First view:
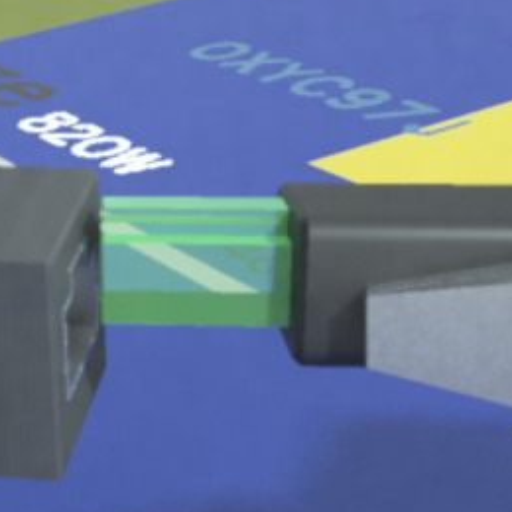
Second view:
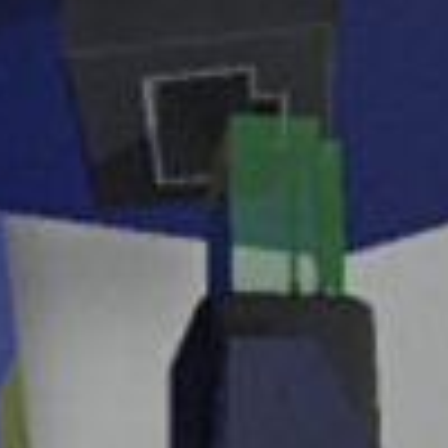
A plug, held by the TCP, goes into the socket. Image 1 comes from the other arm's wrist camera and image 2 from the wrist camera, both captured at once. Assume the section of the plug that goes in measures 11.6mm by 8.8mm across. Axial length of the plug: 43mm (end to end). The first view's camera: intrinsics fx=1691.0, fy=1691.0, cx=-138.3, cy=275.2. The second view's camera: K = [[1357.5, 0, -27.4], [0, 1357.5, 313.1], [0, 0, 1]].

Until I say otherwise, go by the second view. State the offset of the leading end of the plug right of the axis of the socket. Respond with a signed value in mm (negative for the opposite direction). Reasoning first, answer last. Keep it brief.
Leading end at (259, 150), socket at (203, 128)
Gap along the axis ≈ 1.4 mm
Pushed straight in, it lands at (258, 136)
Its miss has a component of 53.8 px right
Scale that way ≈ 13.15 px/mm
Offset = 53.8 / 13.15 = 4.1 mm
Final answer: 4.1
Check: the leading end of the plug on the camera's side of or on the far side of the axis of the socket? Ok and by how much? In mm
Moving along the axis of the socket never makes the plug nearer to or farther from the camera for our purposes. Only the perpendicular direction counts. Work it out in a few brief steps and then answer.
The second view: leading end at (259, 150), socket at (203, 128)
The first view: leading end at (99, 267), socket at (81, 320)
Let g be the gap along the axis, d the offset away from the second view's camera, and s the offset to the right in the second view
s ≈ 4.1 mm
In the second view it looks 2.1 mm out along the axis: 0.78 g + 0.63 d - 0.02 s = 2.1
In the first view it looks 1.3 mm out along the axis: 0.98 g + 0.17 d - 0.09 s = 1.3
Solving: g = 1.4 mm, d = 1.7 mm
Final answer: far side, 1.7 mm
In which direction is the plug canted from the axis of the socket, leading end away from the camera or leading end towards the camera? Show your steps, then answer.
If it were straight, the plug would be seen about 52° from end-on
It's seen about 63° from end-on
Its tail end leans 63 - 52 = 11° away from the camera, so its leading end points towards the camera
Final answer: towards
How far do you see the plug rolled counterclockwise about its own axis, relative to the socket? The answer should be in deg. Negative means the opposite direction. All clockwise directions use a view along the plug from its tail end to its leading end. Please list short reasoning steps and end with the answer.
Across its leading end, its midline runs from (202, 148) to (316, 153)
Matched to the socket, that would run from (202, 153) to (318, 147)
So it's rolled about 12° clockwise
Final answer: -12
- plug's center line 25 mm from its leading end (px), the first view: (412, 271)
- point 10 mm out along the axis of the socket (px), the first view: (203, 326)
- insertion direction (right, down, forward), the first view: [-0.95, -0.04, 0.32]
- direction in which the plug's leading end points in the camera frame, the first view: [-0.99, -0.02, 0.13]
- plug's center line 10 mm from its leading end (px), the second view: (262, 270)
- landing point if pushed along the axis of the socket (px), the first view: (83, 266)
